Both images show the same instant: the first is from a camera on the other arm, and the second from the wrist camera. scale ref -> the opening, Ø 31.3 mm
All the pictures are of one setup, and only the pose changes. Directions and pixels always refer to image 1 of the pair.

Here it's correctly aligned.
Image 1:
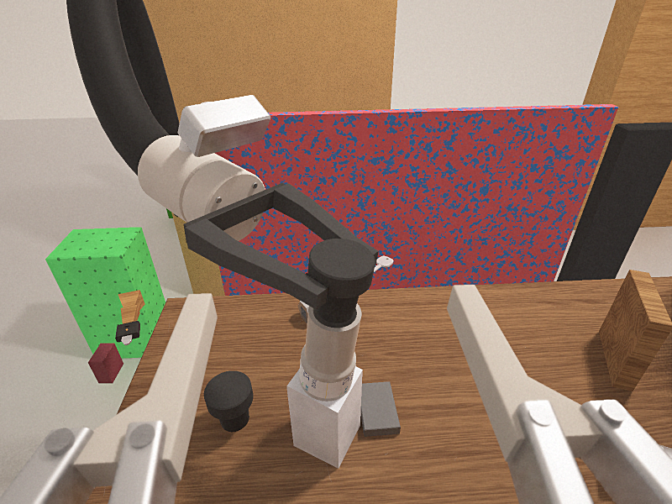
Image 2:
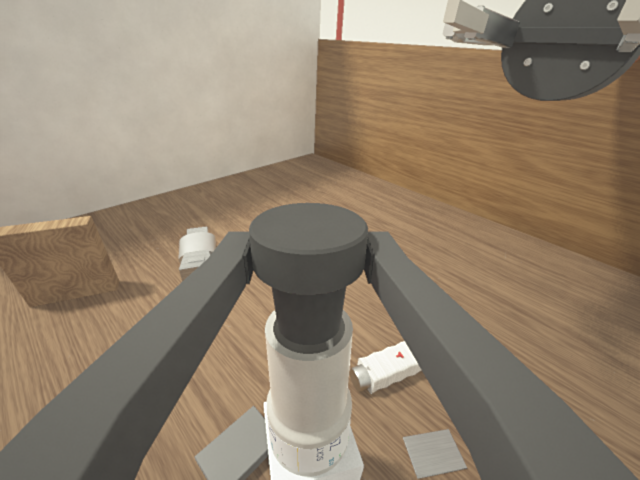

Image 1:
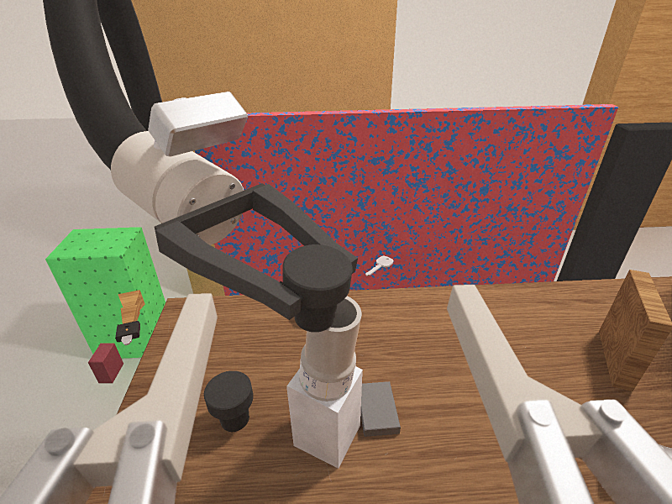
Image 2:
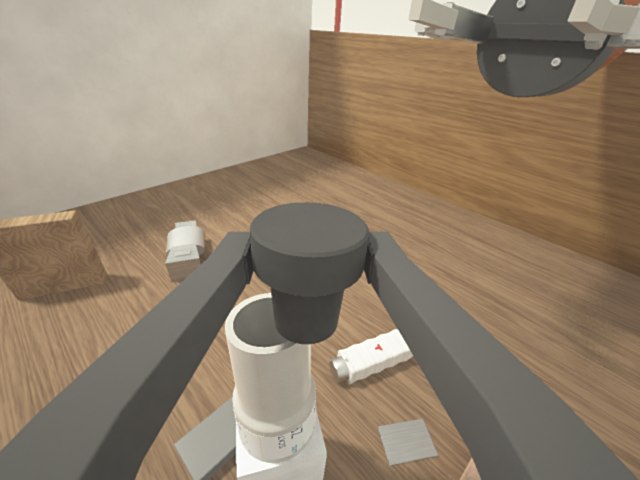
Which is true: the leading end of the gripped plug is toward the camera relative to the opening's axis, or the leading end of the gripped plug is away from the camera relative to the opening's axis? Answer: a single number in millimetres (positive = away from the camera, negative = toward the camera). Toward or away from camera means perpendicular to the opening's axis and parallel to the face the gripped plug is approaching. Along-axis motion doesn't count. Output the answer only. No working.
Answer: -11.2
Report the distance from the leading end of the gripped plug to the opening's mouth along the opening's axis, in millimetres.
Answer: 4.1 mm
